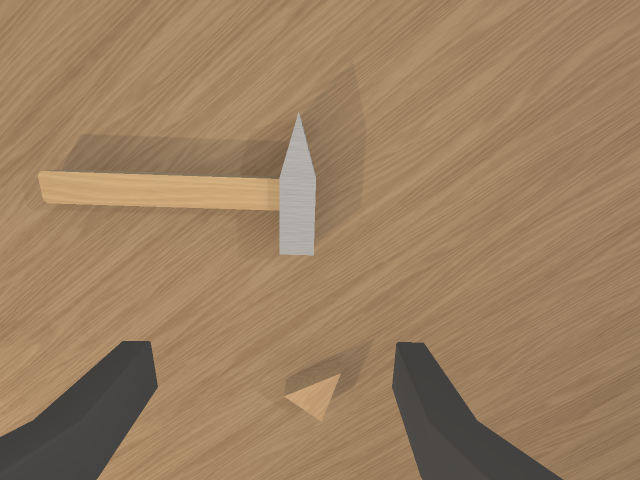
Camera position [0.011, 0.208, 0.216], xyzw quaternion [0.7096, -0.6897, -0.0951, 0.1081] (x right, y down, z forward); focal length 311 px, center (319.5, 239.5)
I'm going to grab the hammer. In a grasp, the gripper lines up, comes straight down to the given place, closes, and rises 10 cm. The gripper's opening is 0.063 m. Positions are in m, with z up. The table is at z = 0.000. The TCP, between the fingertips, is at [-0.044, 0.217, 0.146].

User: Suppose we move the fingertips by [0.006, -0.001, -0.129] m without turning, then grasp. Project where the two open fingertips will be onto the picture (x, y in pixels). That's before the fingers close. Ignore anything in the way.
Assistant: [253, 224] and [349, 225]

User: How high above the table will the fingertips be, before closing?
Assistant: 0.017 m

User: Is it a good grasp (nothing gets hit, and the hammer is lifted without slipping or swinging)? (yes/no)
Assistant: yes
